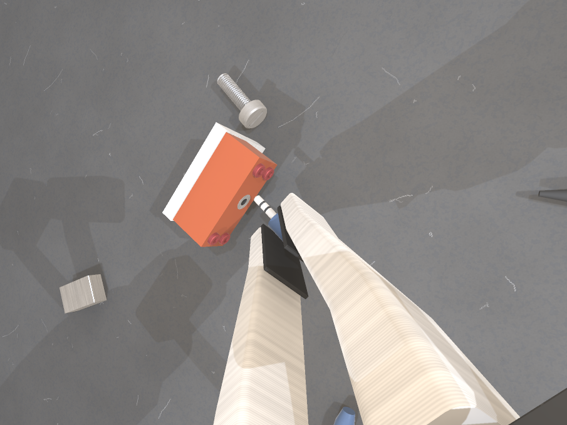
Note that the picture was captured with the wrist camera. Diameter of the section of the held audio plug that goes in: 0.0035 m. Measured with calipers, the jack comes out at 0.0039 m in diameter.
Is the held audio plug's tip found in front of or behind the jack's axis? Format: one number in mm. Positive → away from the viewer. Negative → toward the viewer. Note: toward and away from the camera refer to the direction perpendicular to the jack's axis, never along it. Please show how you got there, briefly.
Tip at [256, 197], jack at [243, 202]
Gap along the axis ≈ 6.7 mm
Pushed straight in, it lands at [246, 189]
Its miss has a component of 6.6 px toward the viewer
Scale that way ≈ 0.93 px/mm
Offset = 6.6 / 0.93 = 7.1 mm
Answer: -7.1

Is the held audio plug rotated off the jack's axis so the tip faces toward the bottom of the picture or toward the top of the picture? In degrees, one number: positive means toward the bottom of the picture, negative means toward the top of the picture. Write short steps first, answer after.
Tip at [256, 197]
10 mm back along its center line: [270, 212]
If it were straight, that would be at [271, 210]
The difference has a component of 2.6 px toward the bottom of the picture
At about 2.24 px/mm, that's 2.6 / 2.24 = 1.2 mm
Its rear end leans asin(1.2 / 10) = 7° that way, so its tip points toward the top of the picture
Answer: -7

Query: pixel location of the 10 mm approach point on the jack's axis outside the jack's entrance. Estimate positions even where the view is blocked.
[258, 214]

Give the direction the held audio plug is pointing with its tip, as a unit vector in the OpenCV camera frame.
[-0.63, -0.71, 0.33]
